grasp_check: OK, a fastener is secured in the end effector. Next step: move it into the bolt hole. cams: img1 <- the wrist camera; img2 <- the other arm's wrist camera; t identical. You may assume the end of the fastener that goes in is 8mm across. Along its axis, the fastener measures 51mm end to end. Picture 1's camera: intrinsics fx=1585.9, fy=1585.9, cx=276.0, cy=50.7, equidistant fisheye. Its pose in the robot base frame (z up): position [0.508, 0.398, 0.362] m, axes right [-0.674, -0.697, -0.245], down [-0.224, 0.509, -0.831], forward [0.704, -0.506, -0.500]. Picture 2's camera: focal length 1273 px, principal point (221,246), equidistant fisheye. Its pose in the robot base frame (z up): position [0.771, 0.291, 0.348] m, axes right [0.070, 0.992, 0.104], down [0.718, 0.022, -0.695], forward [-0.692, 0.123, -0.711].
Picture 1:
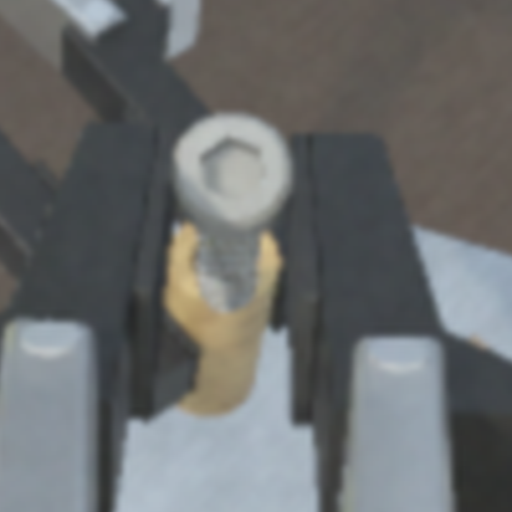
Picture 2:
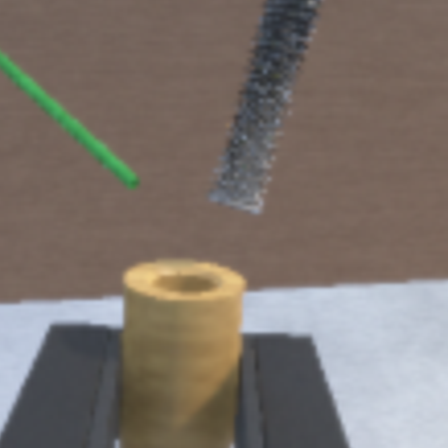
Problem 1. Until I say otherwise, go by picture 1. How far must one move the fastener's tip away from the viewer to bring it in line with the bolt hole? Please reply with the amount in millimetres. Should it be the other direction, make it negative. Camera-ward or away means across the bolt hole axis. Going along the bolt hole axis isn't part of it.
9.0
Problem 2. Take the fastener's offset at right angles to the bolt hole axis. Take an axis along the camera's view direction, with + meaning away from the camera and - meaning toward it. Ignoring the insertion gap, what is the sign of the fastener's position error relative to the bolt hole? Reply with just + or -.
-
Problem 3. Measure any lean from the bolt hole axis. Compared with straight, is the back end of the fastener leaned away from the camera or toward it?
Toward the camera
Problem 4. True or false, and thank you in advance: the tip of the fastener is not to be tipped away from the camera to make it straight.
True
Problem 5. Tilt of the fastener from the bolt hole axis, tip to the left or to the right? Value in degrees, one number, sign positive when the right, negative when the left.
1.5
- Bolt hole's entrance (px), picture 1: (223,259)
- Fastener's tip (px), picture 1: (227,284)
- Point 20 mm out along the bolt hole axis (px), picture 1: (235,178)
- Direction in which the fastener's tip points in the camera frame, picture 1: [-0.04, 0.37, 0.93]
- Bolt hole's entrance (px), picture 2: (184,280)
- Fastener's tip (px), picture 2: (232,205)
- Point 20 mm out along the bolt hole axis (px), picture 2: (192,126)
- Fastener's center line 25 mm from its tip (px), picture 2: (287,22)
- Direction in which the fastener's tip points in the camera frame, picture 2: [-0.29, 0.95, 0.10]
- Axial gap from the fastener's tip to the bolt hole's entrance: 8.3 mm
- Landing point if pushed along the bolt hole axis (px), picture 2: (228,265)
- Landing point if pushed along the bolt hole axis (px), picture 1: (222,314)
